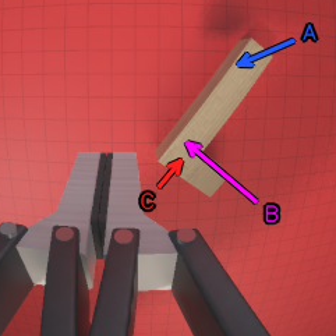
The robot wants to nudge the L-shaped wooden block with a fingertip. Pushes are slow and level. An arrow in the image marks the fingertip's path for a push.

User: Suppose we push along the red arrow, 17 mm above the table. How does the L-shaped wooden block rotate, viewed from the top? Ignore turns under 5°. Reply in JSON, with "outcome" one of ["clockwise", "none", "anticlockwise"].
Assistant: {"outcome": "none"}
